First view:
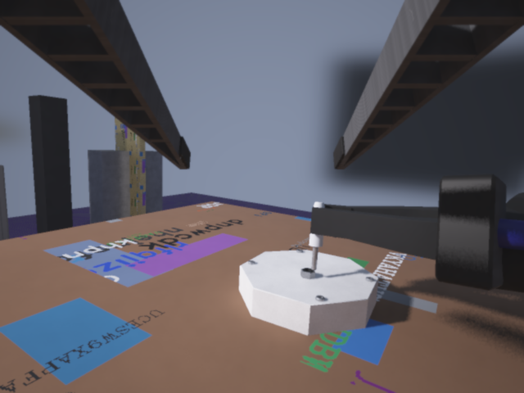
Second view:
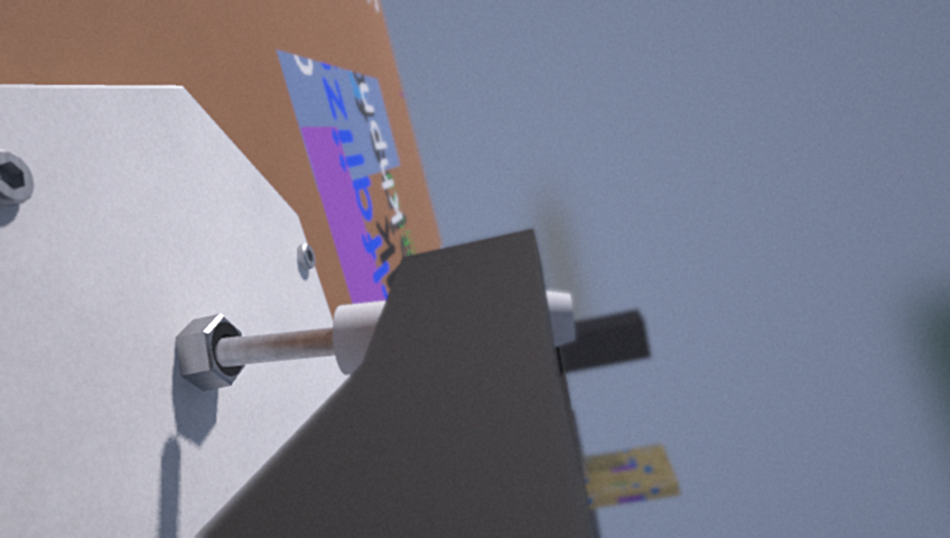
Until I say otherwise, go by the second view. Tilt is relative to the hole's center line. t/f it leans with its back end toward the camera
false
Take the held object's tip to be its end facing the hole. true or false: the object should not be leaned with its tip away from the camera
false
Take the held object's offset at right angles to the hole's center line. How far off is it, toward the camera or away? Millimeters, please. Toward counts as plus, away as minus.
+4.9 mm
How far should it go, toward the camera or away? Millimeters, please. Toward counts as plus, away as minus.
-4.9 mm
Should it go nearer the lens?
No
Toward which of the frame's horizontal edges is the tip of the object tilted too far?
Toward the top edge
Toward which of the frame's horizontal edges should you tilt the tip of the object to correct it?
Toward the bottom edge
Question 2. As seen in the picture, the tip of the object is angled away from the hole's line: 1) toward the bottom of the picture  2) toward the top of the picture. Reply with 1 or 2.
2
